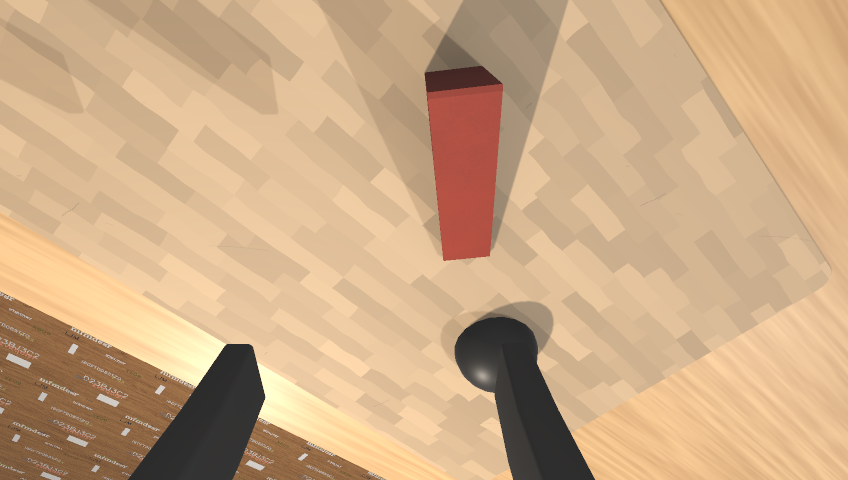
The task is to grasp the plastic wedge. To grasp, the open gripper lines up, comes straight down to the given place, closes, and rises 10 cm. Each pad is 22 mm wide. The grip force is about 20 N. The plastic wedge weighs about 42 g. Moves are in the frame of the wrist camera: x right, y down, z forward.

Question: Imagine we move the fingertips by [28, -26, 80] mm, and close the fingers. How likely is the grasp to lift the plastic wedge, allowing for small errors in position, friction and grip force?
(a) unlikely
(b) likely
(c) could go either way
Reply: c

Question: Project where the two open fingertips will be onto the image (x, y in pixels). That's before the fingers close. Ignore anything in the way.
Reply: [387, 263] and [527, 263]

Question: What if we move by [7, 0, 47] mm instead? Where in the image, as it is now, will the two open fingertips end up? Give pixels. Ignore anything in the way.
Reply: [324, 334] and [493, 334]

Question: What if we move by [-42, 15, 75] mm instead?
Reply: [232, 353] and [377, 352]
